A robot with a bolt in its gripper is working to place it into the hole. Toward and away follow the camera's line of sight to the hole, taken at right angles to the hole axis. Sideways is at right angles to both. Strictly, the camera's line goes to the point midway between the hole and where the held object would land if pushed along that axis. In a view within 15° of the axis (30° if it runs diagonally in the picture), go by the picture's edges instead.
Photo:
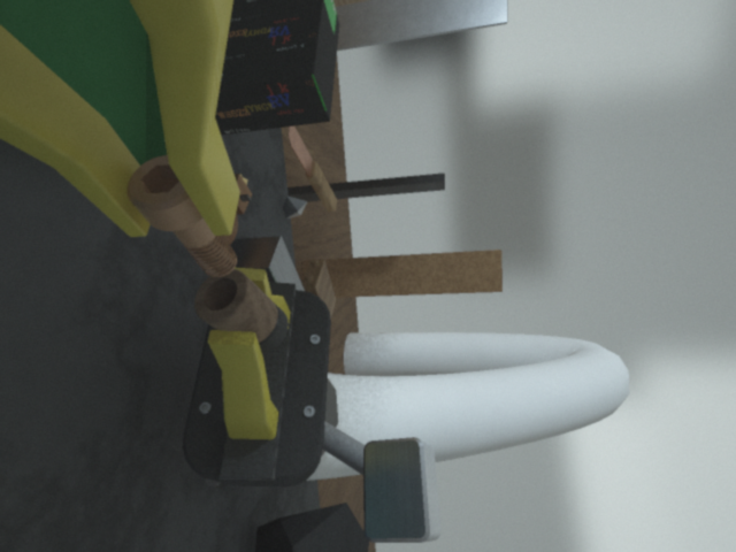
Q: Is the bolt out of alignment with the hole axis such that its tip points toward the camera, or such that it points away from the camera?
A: away
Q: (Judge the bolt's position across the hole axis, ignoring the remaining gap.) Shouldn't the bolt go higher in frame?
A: No
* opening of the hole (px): x=220, y=293
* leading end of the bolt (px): x=220, y=263
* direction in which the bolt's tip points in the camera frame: [0.04, 0.47, 0.88]
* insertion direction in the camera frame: [0.26, 0.47, 0.84]
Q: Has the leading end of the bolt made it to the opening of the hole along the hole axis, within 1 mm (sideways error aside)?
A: no
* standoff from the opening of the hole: 7.2 mm
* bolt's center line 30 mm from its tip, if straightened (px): x=143, y=193
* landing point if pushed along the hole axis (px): x=233, y=275
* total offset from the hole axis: 6.7 mm
